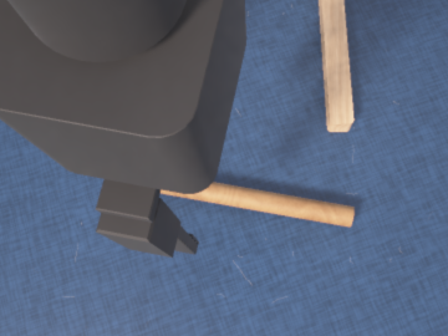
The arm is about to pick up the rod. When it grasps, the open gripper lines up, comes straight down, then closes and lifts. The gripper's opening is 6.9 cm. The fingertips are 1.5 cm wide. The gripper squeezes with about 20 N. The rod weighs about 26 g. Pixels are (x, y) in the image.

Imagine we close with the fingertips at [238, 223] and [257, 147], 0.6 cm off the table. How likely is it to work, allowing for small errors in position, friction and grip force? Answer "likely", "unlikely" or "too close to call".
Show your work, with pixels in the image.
Way in: clear.
The fingers overlap it by 1.2 cm from their tips.
Width at the pads: 1.6 cm
Once gripped, the pads press on it head-on.
Weight: about 26 g
Center of mass: [244, 197], 0.0 cm horizontally from the middle of where it's gripped
The pads can hold that.
Answer: likely
